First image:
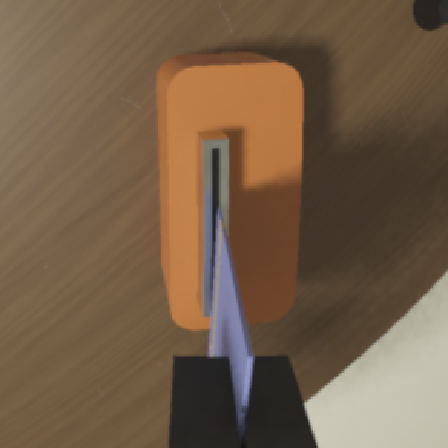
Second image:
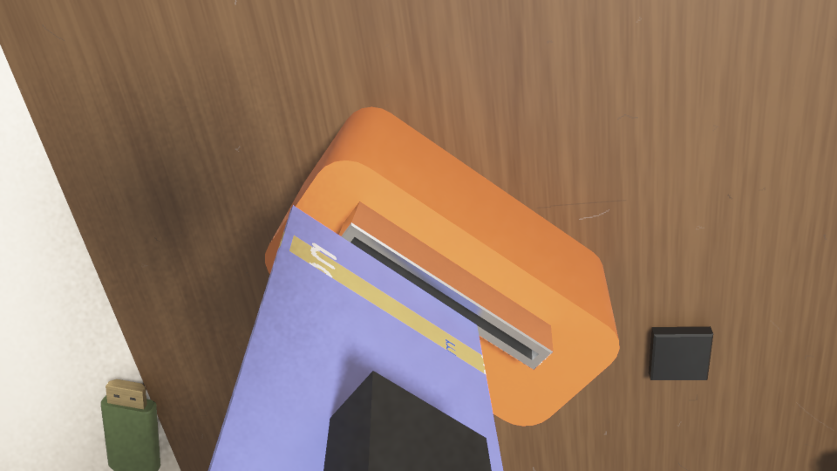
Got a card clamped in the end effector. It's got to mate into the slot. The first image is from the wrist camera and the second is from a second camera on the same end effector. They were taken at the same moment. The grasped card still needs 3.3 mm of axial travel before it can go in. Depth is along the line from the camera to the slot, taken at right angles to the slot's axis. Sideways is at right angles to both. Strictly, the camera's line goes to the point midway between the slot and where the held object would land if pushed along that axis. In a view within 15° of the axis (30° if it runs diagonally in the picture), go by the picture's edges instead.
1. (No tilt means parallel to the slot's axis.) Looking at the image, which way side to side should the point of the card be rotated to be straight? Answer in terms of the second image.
Right
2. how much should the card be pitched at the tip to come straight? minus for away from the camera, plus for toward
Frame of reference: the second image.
+5°
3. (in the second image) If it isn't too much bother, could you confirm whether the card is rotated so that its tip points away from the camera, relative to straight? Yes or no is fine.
Yes
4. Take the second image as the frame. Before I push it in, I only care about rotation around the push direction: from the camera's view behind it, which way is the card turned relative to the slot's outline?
Clockwise
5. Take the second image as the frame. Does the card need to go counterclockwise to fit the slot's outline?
Yes
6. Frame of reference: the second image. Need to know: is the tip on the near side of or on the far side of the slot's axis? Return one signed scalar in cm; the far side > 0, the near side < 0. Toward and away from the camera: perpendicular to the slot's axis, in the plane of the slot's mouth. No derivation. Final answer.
-0.82
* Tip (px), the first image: (214, 287)
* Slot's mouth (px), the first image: (215, 234)
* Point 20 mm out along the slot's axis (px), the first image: (228, 262)
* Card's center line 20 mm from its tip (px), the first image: (217, 316)
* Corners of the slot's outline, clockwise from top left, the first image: (211, 148), (220, 147), (218, 310), (210, 310)
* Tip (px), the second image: (388, 269)
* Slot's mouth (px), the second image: (446, 300)
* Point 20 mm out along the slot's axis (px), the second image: (440, 352)
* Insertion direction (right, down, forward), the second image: [0.11, -0.50, 0.86]
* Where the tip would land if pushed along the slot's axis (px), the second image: (390, 261)
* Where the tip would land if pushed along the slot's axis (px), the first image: (212, 283)
